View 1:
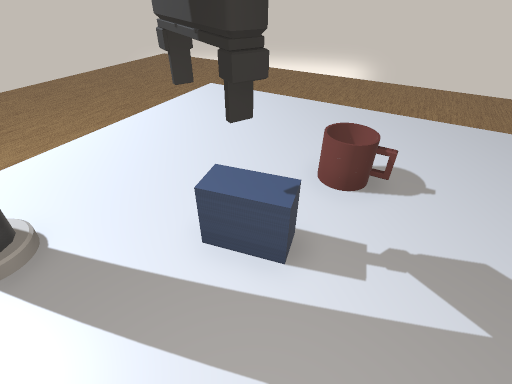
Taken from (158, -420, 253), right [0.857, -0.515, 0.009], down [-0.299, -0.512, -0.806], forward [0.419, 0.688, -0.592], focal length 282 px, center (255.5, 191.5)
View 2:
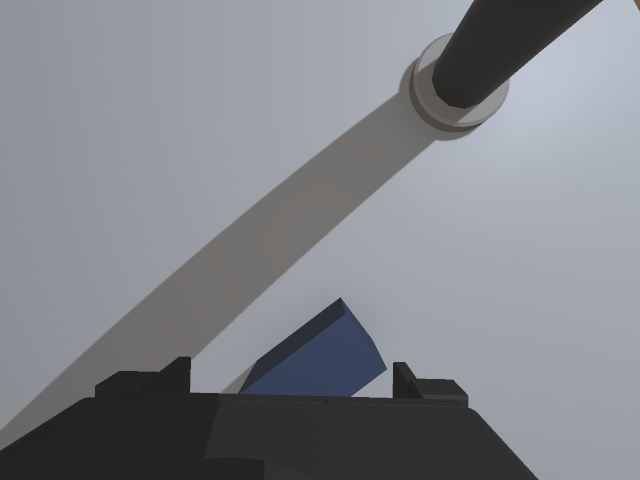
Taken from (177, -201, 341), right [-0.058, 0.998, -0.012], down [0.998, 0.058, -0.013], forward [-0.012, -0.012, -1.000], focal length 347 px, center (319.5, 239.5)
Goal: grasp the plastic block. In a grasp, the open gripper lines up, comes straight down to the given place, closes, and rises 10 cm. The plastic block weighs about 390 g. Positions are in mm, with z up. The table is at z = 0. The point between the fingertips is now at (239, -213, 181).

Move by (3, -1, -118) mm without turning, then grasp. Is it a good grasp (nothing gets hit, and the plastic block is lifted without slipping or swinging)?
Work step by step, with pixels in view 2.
Open fingertips: (245, 323) and (361, 326)
Their height above the table: 63 mm
Way in: a finger hits the plastic block at (365, 343).
Answer: No.
